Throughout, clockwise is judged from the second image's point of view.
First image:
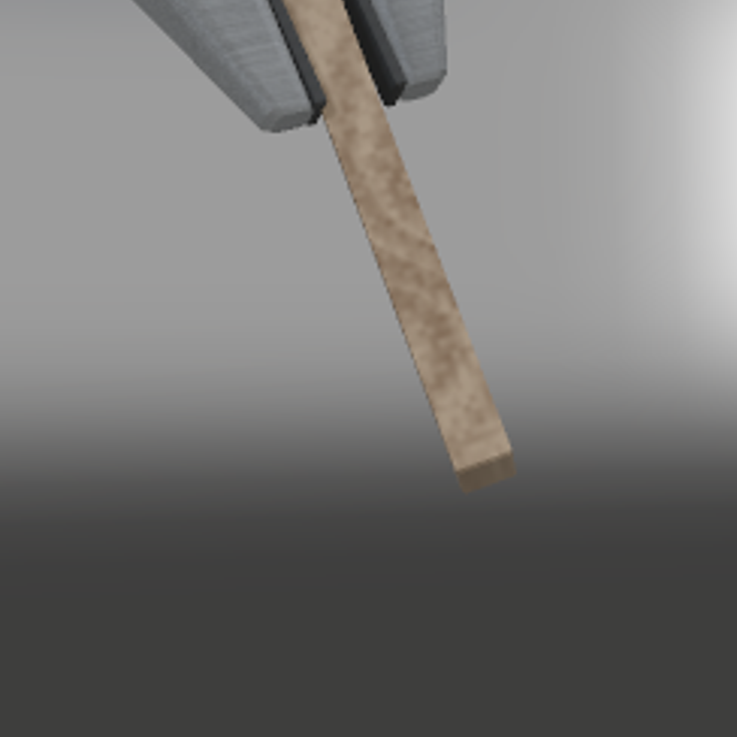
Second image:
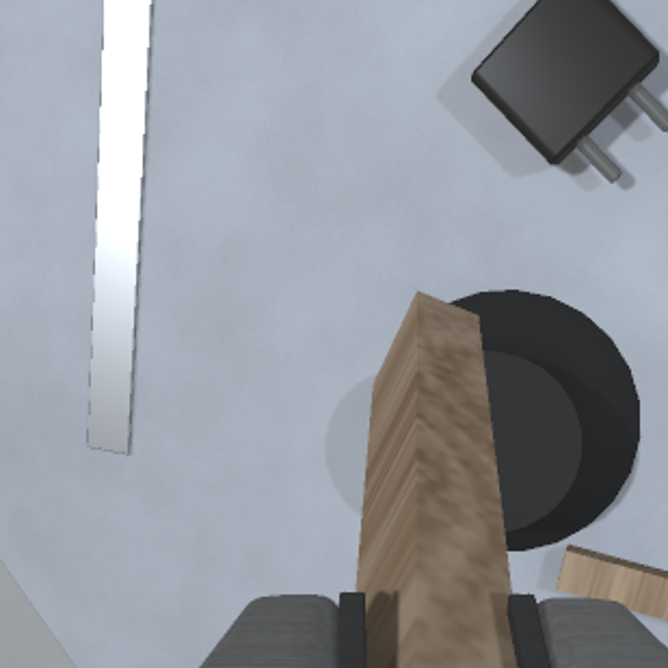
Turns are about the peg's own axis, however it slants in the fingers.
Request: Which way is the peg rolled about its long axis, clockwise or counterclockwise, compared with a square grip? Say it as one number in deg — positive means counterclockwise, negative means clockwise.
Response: -21
